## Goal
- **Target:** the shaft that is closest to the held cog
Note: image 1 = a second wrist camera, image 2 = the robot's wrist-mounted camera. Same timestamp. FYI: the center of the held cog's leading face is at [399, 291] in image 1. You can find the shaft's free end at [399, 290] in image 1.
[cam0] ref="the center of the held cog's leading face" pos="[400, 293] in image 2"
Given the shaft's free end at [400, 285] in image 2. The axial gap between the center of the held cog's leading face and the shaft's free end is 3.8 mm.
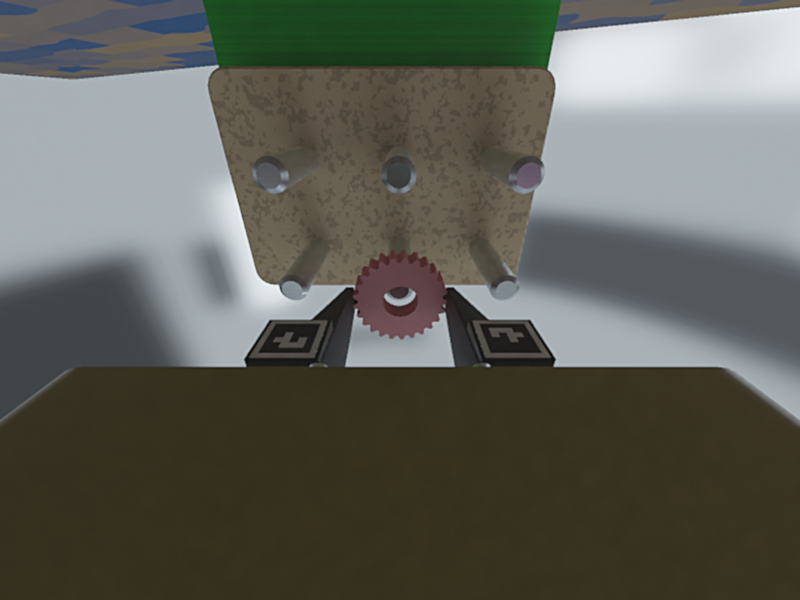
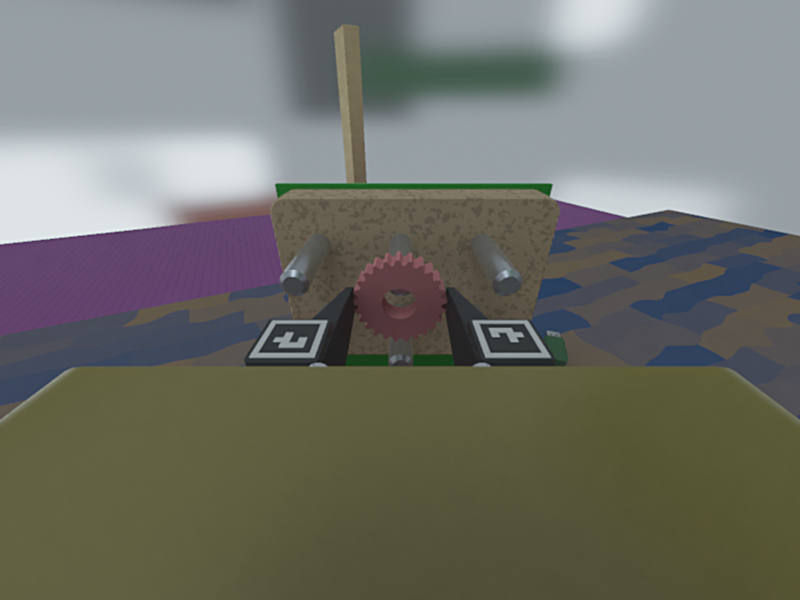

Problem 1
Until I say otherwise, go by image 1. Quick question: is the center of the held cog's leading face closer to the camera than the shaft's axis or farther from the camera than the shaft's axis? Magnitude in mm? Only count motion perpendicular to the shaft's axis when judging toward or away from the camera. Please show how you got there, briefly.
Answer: Image 1: leading end at [399, 291], shaft at [399, 290]
Image 2: leading end at [400, 293], shaft at [400, 285]
Let g be the gap along the axis, d the offset away from image 1's camera, and s the offset to the right in image 1
s ≈ 0.2 mm
In image 1 it looks 0.4 mm out along the axis: 0.48 g + 0.88 d = 0.4
In image 2 it looks 3.2 mm out along the axis: 0.47 g - 0.88 d - 0.01 s = 3.2
Solving: g = 3.8 mm, d = -1.6 mm
Answer: 1.6 mm closer
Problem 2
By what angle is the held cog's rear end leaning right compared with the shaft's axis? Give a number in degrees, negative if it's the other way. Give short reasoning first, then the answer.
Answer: Leading end at [399, 291]
10 mm back along its center line: [400, 303]
If it were straight, that would be at [399, 303]
The difference has a component of 1.1 px right
At about 2.6 px/mm, that's 1.1 / 2.6 = 0.4 mm
Its rear end leans asin(0.4 / 10) = 2° that way, so its leading end points left
Answer: 2
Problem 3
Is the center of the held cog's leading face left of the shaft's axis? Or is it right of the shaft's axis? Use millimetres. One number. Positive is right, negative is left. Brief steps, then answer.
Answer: Leading end at [399, 291], shaft at [399, 290]
Gap along the axis ≈ 3.8 mm
Pushed straight on, it lands at [399, 286]
Its miss has a component of 0.6 px right
Scale that way ≈ 2.36 px/mm
Offset = 0.6 / 2.36 = 0.3 mm
Answer: 0.3
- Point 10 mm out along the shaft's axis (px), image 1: [398, 302]
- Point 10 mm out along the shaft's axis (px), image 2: [401, 297]
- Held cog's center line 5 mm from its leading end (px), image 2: [399, 299]
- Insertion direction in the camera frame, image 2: [0.00, -0.51, 0.86]
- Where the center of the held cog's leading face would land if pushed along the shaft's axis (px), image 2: [400, 288]
